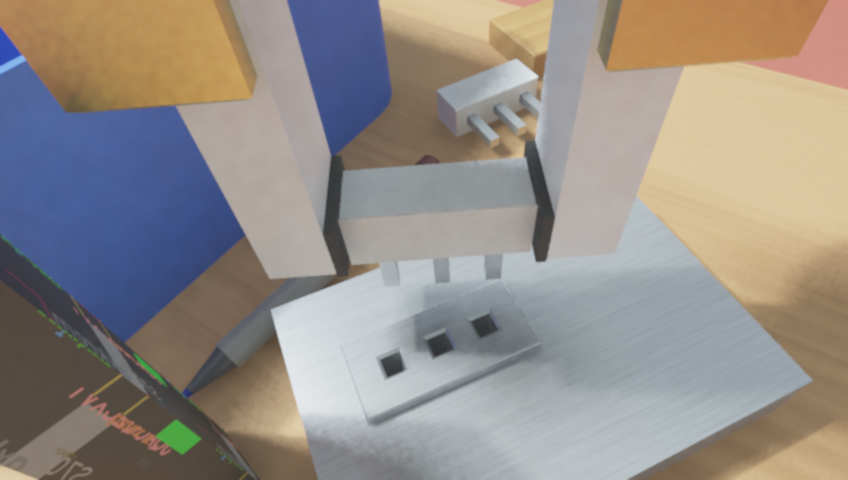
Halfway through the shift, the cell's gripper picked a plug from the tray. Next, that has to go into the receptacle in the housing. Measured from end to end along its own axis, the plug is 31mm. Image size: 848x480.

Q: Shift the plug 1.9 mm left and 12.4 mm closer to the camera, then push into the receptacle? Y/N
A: No. Roll the plug 21° counterclockwise, as seen from its upper end. Then make that move, and push it straight in.
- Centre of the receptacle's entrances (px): x=439, y=343
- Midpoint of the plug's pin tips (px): x=442, y=276
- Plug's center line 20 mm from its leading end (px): x=438, y=223
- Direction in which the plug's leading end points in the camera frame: [0.06, 0.62, 0.78]
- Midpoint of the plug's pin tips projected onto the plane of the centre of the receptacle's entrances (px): x=443, y=298
